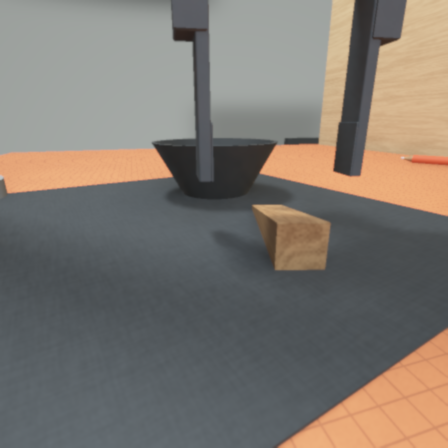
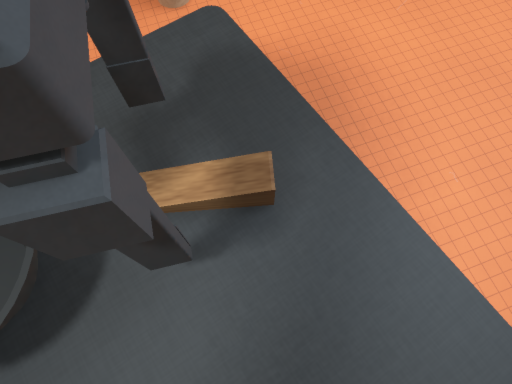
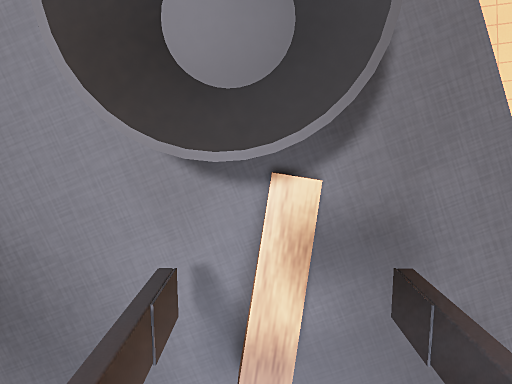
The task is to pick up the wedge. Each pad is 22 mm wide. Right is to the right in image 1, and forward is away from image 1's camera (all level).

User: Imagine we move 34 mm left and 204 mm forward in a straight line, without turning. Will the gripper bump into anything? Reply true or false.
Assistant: true
